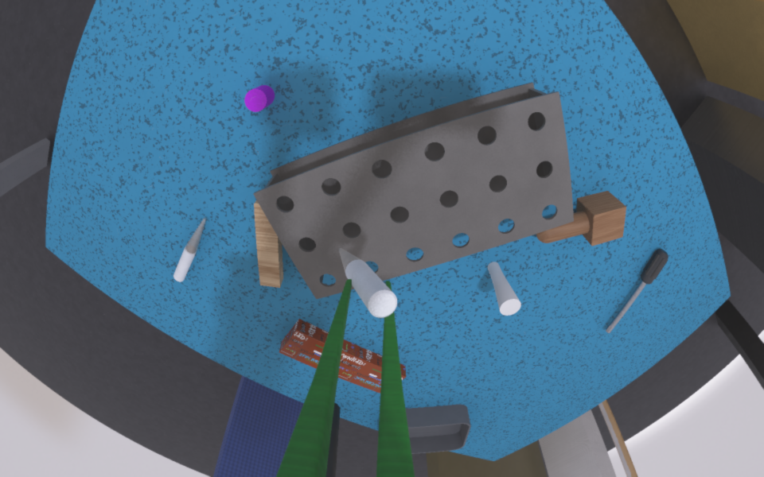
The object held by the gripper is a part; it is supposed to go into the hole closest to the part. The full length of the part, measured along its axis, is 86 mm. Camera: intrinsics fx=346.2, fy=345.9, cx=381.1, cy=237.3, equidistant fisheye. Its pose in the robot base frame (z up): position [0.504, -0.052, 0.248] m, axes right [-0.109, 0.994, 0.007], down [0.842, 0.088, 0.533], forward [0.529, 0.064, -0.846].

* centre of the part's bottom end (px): (340, 249)
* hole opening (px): (351, 230)
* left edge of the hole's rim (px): (342, 229)
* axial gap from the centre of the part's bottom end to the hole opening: 27 mm
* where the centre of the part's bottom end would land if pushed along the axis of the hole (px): (344, 228)

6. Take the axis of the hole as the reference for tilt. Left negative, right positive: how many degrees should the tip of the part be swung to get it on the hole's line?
14°

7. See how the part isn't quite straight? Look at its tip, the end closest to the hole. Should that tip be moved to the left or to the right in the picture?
Right

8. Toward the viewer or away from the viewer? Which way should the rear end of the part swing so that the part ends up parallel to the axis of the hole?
away

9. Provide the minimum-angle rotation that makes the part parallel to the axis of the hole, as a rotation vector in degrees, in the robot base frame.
[16, 20, 0]

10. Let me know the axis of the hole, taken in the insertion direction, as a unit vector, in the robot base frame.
[0.00, 0.00, -1.00]

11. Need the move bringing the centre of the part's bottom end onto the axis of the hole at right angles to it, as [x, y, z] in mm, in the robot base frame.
[1.2, 5.2, 0.0]
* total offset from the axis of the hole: 5 mm
